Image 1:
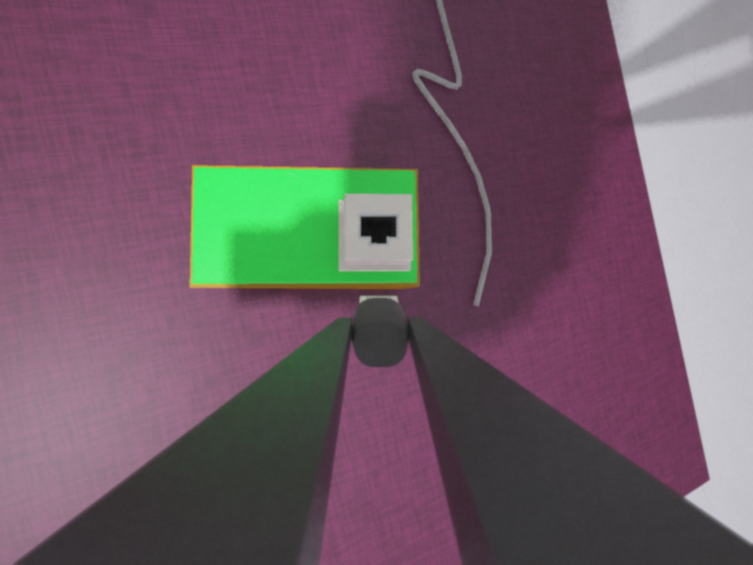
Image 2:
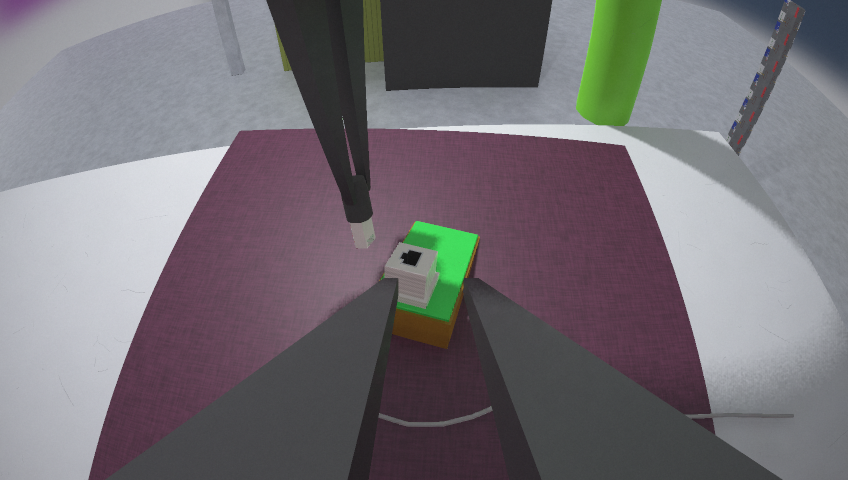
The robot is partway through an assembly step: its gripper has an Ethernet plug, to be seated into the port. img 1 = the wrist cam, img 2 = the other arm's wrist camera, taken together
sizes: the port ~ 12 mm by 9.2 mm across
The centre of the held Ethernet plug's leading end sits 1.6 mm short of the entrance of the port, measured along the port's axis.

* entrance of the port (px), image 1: (378, 226)
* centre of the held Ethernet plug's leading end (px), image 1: (378, 305)
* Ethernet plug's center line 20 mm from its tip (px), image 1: (379, 324)
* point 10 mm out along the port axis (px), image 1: (381, 219)
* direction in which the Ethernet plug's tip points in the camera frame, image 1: [0.00, -0.19, 0.98]
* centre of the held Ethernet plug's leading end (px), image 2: (366, 243)
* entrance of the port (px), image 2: (412, 257)
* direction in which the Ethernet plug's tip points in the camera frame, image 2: [0.14, 0.89, 0.44]
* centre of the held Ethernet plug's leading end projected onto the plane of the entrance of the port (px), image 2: (366, 246)
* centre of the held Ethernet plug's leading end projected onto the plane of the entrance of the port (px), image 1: (378, 305)
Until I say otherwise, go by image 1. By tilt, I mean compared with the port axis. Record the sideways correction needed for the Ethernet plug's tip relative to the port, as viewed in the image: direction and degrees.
Left, 4°
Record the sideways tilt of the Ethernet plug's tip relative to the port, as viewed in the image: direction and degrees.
Right, 4°
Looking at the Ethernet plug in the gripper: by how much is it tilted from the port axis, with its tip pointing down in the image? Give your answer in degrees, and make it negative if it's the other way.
-15
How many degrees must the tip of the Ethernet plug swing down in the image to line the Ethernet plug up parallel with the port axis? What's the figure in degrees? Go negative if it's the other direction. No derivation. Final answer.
15
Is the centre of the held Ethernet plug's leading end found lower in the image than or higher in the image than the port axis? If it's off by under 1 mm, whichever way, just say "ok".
lower
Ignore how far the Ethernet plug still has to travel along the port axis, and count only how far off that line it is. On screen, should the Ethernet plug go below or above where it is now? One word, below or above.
above
